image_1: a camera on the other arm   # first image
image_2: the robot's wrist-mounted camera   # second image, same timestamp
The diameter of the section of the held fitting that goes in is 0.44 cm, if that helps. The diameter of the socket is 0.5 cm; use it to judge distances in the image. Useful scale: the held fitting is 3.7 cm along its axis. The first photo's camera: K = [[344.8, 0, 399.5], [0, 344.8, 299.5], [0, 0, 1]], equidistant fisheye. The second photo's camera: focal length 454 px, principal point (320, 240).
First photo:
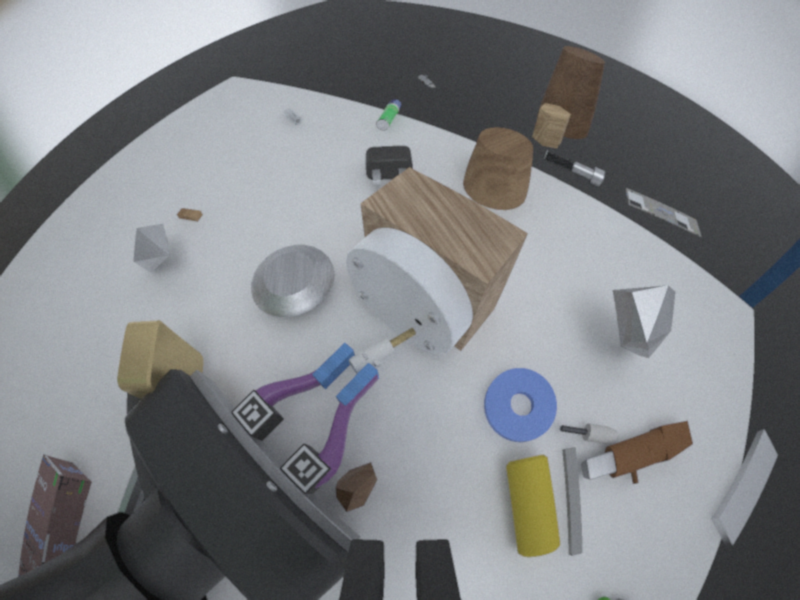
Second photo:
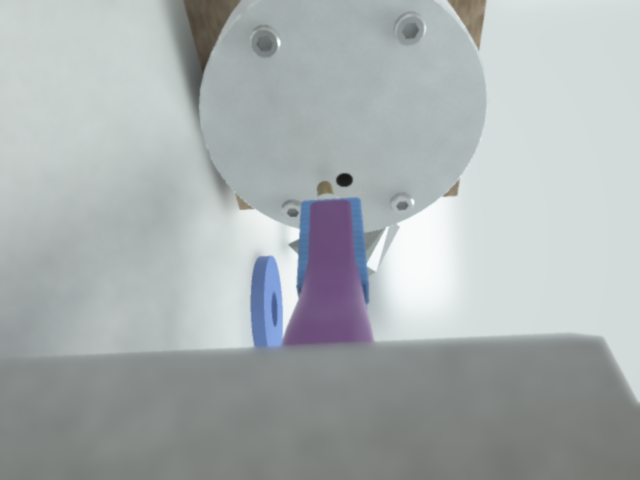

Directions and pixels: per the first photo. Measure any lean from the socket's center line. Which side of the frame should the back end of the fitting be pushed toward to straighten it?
Right
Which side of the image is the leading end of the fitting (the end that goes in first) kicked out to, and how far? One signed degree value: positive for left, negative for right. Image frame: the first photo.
-15°
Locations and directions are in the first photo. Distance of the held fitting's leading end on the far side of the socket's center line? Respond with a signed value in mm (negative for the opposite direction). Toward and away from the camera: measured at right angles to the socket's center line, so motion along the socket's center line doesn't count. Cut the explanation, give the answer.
5
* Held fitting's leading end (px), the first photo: (413, 331)
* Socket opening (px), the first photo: (418, 322)
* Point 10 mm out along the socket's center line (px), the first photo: (405, 335)
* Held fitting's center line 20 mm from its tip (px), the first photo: (381, 350)
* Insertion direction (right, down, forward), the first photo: [0.65, -0.65, 0.39]
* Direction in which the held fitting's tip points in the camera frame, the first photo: [0.82, -0.45, 0.34]
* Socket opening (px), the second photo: (344, 180)
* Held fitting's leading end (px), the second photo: (324, 187)
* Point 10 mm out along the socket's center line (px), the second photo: (345, 202)
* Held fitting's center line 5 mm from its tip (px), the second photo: (325, 194)
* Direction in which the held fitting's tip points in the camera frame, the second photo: [-0.04, -0.47, 0.88]
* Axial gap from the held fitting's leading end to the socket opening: 3 mm
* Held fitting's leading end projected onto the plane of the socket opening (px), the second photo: (324, 181)
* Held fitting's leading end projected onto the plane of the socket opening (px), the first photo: (417, 326)
